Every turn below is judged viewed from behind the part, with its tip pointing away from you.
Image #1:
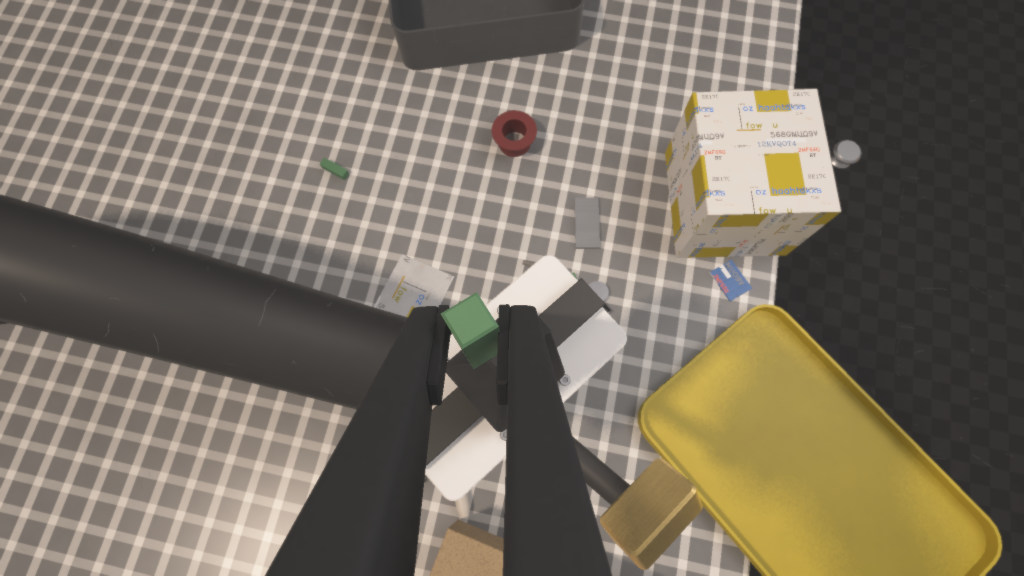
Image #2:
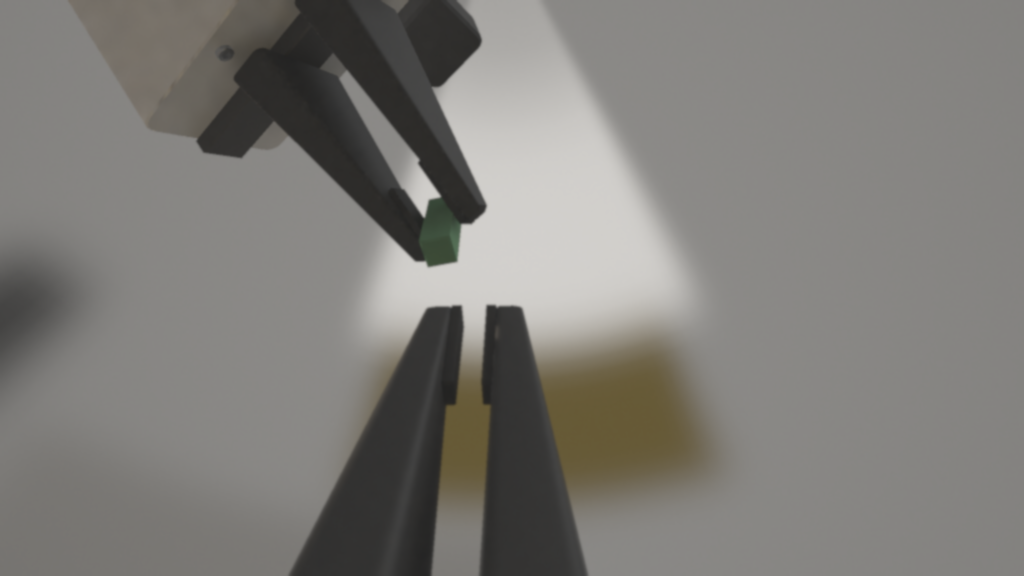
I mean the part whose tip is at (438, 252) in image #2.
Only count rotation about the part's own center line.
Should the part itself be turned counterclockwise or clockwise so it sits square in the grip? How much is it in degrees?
32° clockwise
